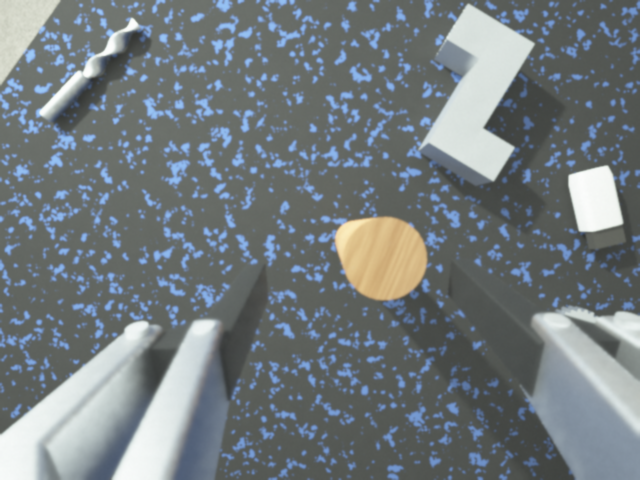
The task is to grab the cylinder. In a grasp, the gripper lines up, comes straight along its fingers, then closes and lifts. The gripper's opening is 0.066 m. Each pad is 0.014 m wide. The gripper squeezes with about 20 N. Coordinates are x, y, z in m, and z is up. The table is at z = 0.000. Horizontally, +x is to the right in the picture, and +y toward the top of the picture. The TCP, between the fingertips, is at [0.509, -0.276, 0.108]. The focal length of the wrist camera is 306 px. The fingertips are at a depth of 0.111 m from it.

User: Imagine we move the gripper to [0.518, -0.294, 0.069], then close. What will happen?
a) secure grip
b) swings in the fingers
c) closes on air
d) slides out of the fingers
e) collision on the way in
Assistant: c
